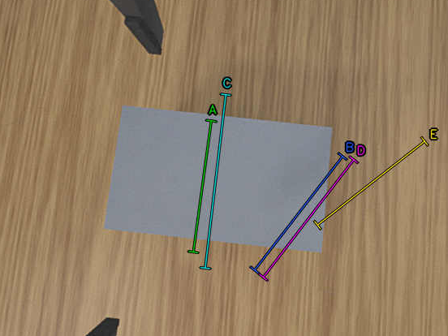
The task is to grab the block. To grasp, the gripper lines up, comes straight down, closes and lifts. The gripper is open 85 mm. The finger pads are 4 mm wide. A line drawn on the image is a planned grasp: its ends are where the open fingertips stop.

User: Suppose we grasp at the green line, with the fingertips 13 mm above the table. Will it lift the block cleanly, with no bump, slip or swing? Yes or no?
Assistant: Yes
